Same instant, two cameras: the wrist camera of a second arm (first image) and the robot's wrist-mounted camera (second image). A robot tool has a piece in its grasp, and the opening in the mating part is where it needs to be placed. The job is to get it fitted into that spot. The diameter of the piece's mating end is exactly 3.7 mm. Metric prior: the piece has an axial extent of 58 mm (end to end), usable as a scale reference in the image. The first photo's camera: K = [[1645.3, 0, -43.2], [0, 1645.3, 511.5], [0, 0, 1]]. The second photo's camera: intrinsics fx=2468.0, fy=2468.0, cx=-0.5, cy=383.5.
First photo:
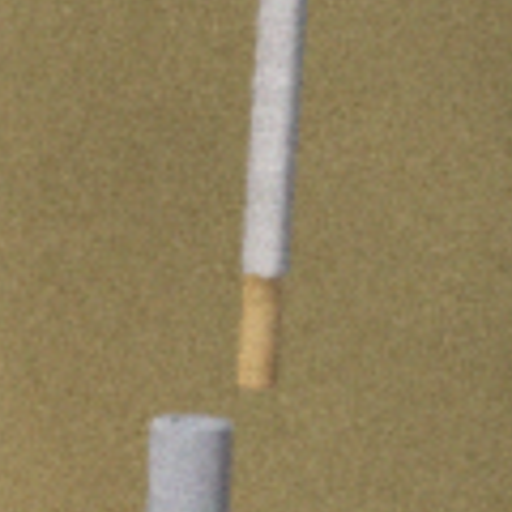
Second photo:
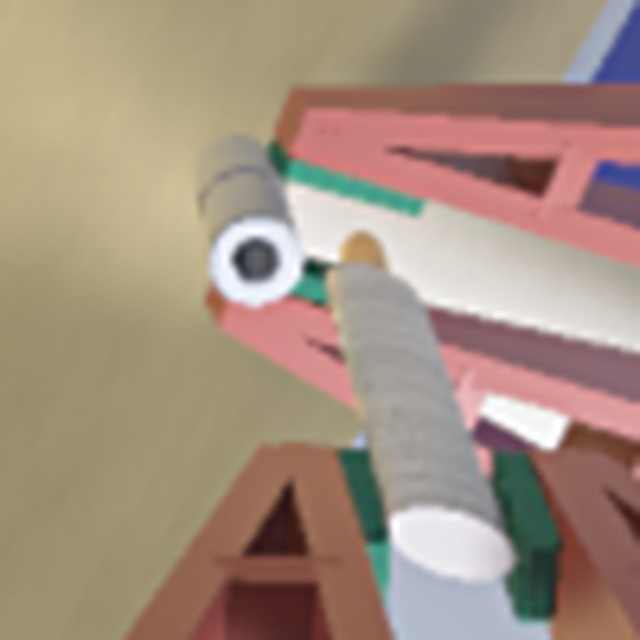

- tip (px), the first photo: (257, 386)
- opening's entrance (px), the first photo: (192, 420)
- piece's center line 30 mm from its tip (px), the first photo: (279, 57)
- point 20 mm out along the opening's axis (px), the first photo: (200, 214)
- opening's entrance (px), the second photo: (255, 260)
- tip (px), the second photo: (361, 251)
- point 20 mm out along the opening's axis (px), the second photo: (276, 350)
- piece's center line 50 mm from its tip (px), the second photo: (435, 491)
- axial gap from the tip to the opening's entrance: 4 mm
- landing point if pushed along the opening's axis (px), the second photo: (355, 234)
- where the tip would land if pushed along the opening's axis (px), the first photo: (255, 431)

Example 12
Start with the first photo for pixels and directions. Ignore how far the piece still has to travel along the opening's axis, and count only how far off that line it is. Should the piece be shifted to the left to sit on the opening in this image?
Yes

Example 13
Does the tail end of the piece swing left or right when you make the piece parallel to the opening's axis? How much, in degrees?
left, 1°

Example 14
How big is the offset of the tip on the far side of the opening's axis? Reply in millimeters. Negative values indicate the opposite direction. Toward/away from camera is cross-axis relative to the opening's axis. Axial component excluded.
-6

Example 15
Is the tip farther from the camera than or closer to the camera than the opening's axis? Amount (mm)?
closer, 6 mm

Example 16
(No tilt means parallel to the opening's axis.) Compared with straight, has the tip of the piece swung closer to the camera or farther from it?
closer

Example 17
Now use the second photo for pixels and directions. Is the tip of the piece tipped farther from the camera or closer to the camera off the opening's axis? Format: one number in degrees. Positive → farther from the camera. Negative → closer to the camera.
3

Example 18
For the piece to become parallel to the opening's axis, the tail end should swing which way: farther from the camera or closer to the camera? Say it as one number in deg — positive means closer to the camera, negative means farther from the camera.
-3
